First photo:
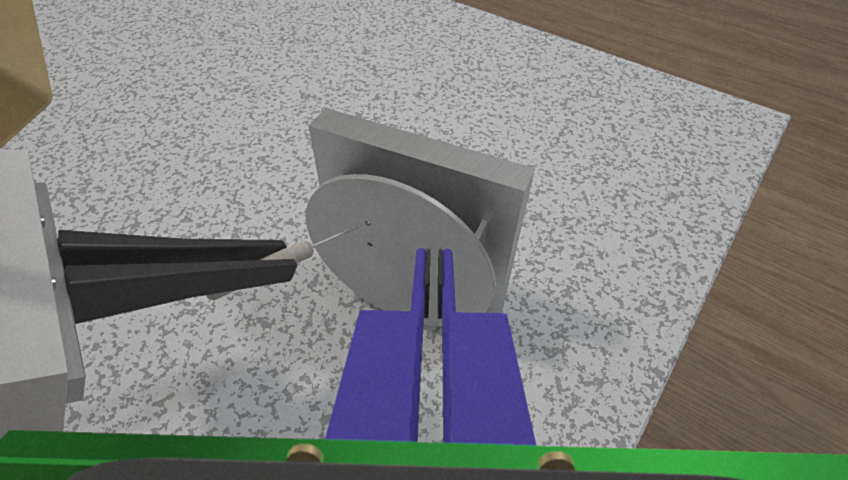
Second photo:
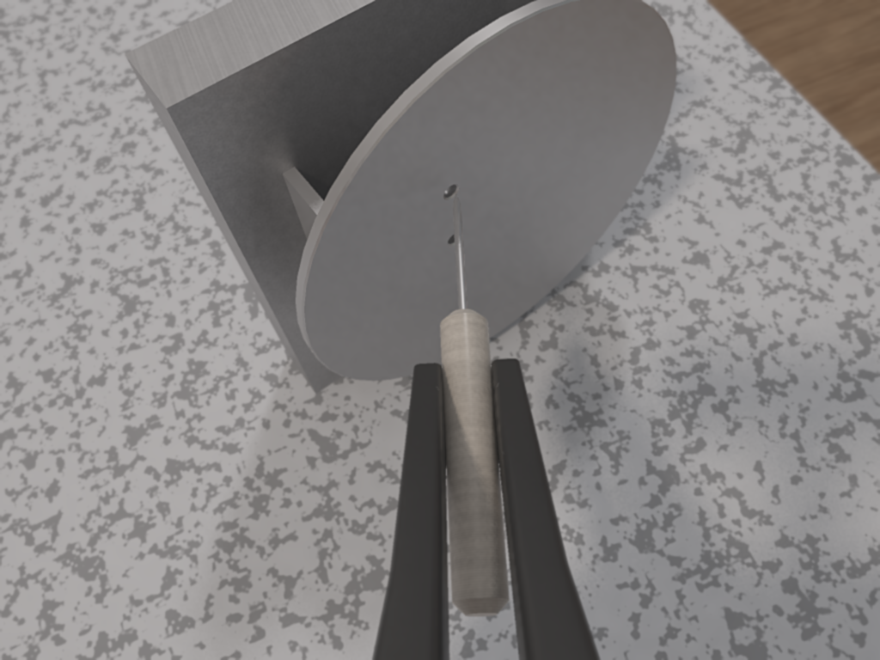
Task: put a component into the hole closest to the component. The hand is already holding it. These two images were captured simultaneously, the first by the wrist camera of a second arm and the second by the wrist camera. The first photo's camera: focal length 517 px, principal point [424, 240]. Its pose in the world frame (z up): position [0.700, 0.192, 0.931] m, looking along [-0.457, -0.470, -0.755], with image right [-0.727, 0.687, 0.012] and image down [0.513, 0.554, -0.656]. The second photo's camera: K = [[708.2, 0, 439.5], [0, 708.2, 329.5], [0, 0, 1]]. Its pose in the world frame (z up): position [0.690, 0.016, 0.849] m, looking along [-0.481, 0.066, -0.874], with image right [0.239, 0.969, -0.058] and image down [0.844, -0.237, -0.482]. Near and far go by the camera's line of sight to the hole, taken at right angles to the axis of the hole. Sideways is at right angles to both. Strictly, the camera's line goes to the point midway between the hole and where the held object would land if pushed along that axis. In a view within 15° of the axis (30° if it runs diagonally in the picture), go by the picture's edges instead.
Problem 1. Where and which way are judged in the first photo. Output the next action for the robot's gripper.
Swing the component's rear end 29° right and 18° toward the camera, pivoting on its tip. Move the component 1.7 mm right and 1.8 mm away from the camera. Then guide it straight in.
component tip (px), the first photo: [363, 223]
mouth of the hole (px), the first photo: [367, 223]
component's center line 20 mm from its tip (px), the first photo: [329, 239]
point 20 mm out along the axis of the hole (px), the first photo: [349, 249]
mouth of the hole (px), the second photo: [451, 192]
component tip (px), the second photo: [456, 194]
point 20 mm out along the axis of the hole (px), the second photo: [508, 250]
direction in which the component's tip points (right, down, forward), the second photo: [-0.04, -0.89, 0.46]
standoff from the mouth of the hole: 2.8 mm
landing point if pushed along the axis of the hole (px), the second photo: [448, 186]
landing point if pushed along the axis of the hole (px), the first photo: [366, 220]
